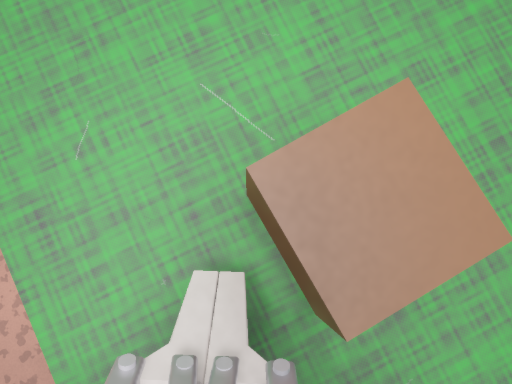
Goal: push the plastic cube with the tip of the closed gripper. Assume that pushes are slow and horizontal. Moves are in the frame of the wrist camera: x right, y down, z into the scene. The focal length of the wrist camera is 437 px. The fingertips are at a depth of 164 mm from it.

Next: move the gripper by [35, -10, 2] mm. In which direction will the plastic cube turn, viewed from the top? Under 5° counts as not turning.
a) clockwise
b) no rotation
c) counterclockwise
c
